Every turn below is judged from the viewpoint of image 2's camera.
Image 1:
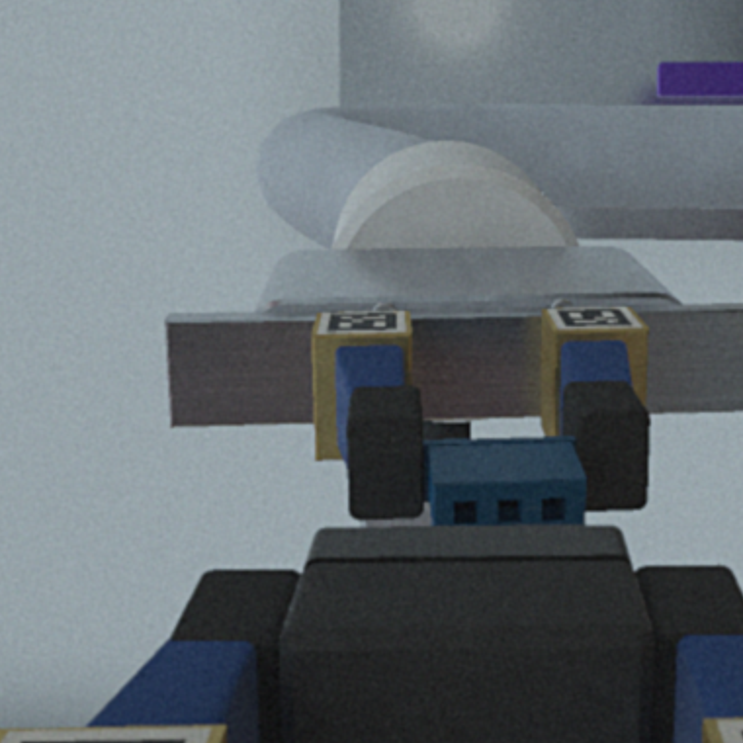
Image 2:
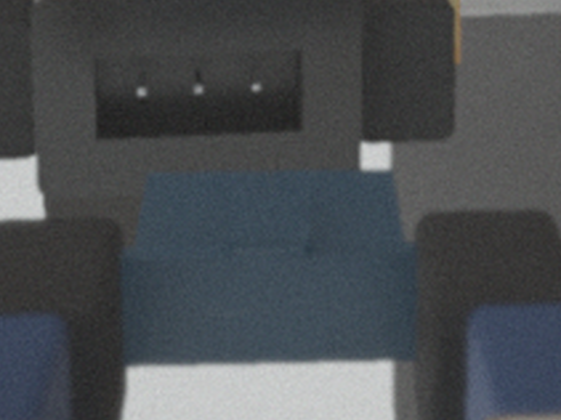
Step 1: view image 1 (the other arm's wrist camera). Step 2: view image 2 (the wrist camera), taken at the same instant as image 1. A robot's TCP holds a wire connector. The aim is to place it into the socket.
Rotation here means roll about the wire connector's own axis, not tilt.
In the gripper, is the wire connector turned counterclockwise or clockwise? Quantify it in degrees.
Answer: 0 degrees
